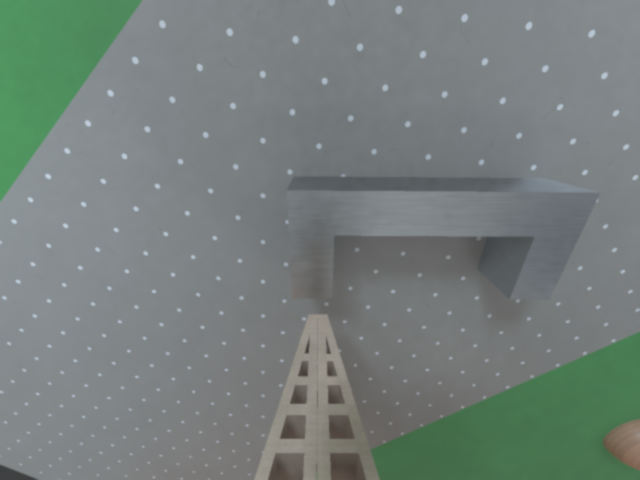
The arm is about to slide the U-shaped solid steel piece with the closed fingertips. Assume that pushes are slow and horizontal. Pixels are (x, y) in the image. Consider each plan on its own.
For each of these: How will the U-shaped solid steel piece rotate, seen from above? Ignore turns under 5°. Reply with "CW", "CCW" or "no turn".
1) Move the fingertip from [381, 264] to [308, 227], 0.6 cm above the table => CW
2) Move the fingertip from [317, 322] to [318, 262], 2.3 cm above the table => CW
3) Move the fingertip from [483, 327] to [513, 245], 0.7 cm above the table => CCW
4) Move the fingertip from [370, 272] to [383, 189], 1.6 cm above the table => CW
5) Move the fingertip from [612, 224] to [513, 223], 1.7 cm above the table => no turn
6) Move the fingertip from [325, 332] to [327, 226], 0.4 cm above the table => CW
